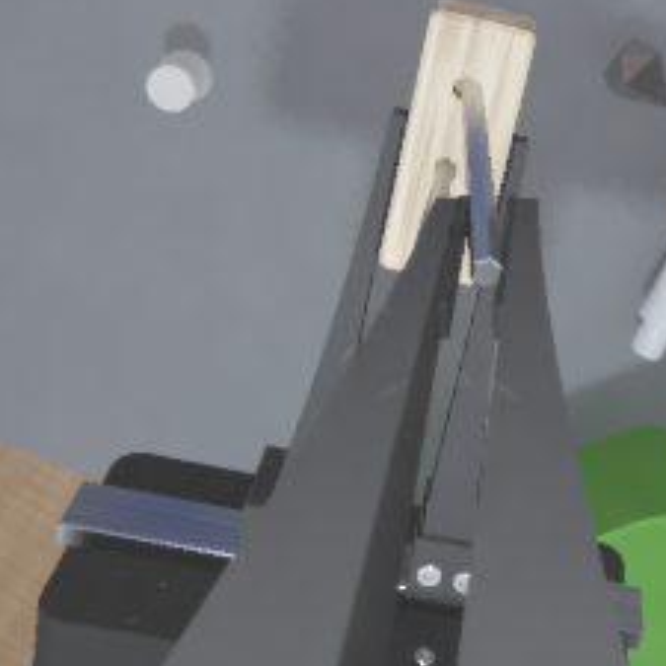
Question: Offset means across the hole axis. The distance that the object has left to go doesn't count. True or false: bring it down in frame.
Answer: True

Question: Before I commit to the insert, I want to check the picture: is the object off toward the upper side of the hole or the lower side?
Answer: It's off toward the upper side in the picture.

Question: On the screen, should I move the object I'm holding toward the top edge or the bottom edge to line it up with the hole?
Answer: bottom

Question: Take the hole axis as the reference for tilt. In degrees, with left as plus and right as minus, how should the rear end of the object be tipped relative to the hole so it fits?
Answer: +4.1°

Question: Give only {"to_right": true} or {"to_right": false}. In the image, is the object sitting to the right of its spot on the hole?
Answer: {"to_right": true}
